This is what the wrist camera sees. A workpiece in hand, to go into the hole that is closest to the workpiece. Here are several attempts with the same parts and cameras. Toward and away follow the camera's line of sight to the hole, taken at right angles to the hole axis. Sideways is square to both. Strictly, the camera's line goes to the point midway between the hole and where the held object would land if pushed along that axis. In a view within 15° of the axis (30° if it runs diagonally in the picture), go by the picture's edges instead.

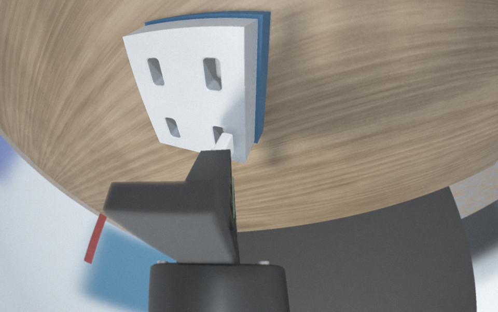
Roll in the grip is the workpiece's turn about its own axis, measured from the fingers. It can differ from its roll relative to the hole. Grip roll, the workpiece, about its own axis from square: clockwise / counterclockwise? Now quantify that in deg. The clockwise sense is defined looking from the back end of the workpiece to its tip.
0°
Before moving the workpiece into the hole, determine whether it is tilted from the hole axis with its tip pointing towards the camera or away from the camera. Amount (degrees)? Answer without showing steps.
0°
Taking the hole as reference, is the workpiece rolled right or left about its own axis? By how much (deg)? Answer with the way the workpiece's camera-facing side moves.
0°
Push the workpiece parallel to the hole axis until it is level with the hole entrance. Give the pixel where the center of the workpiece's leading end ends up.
(229, 139)
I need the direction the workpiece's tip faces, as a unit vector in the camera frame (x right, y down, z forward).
[0.28, -0.73, 0.62]

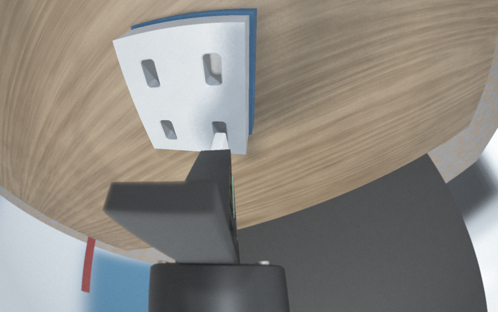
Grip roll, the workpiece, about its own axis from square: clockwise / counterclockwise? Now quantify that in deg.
counterclockwise, 4°
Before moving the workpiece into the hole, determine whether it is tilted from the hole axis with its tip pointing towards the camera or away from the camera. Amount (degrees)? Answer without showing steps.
0°
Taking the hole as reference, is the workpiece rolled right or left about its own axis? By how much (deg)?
left, 4°
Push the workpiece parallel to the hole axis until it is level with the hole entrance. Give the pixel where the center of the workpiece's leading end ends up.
(224, 133)
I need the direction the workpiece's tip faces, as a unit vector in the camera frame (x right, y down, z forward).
[0.09, -0.76, 0.64]

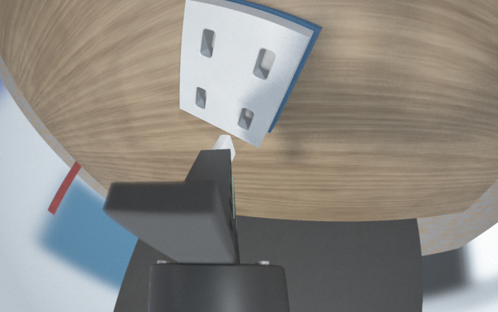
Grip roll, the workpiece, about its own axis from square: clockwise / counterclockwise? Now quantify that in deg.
counterclockwise, 12°
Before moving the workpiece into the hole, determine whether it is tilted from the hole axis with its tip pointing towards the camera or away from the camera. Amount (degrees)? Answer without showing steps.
away, 5°
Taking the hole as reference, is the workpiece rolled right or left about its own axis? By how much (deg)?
left, 27°
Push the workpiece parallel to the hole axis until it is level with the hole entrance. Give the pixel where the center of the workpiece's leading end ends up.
(243, 122)
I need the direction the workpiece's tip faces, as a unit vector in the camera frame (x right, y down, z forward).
[0.27, -0.69, 0.67]

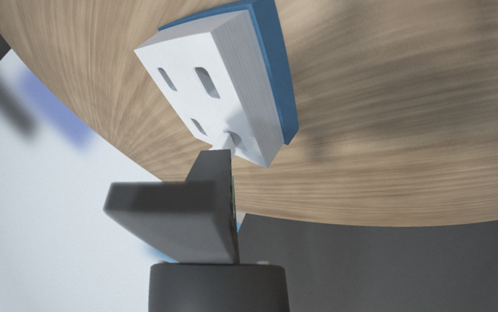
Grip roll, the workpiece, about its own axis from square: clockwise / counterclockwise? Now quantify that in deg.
counterclockwise, 13°
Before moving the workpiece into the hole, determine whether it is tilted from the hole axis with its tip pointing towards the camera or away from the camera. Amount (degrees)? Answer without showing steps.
away, 20°
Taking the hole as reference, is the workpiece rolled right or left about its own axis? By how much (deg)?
0°
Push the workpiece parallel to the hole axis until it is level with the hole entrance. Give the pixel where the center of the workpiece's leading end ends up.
(230, 139)
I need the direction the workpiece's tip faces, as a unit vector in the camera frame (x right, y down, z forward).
[0.28, -0.73, 0.62]

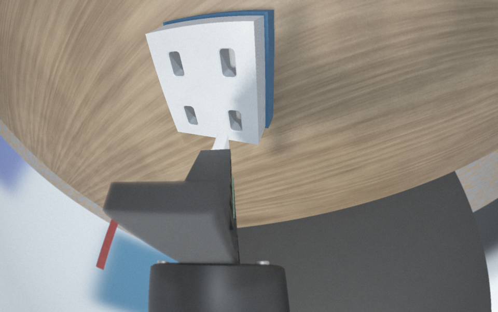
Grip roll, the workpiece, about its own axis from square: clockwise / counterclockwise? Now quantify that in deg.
0°
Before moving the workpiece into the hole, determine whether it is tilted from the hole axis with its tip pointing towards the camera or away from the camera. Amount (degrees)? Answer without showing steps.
away, 5°
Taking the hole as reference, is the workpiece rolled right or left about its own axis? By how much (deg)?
right, 4°
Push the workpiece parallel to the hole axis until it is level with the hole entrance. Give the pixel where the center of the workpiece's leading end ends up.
(236, 120)
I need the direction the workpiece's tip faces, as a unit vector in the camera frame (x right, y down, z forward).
[0.14, -0.74, 0.66]

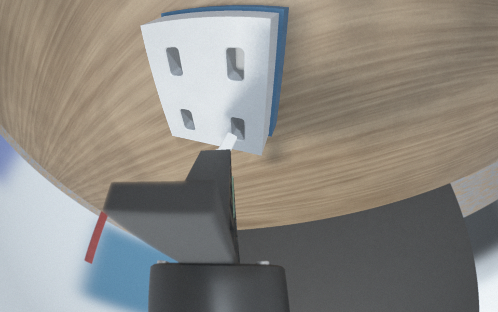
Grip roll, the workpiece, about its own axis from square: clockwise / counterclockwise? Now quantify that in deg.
clockwise, 23°
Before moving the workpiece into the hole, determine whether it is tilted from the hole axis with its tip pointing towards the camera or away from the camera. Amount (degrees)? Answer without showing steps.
towards, 3°
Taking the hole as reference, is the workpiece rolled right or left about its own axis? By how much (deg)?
right, 23°
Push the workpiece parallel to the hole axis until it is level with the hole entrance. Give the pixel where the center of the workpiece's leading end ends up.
(234, 131)
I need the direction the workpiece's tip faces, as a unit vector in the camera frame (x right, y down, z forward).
[0.31, -0.75, 0.58]

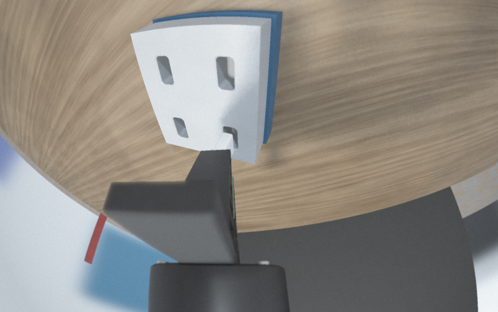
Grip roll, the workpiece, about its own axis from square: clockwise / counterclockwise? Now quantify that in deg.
0°
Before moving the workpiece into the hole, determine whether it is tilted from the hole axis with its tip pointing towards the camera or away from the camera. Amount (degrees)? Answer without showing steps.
0°
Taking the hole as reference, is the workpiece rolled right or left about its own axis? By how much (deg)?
0°
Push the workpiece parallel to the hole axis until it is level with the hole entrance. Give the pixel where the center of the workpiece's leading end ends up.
(230, 138)
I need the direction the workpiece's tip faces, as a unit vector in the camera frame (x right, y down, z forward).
[0.28, -0.73, 0.62]

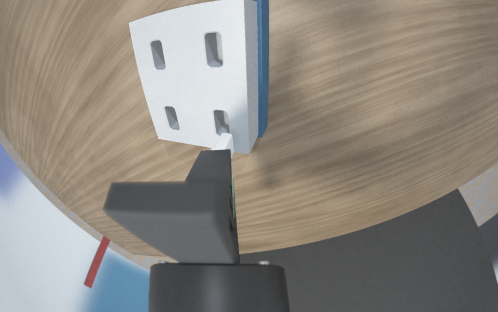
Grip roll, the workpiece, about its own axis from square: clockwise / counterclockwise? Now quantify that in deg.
counterclockwise, 2°
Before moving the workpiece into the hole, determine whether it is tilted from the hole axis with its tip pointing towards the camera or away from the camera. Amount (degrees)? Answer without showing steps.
towards, 7°
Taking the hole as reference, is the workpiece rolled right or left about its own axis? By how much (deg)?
right, 3°
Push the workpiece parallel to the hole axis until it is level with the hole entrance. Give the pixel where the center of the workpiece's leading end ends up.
(229, 141)
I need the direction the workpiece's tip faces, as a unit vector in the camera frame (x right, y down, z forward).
[0.28, -0.73, 0.62]
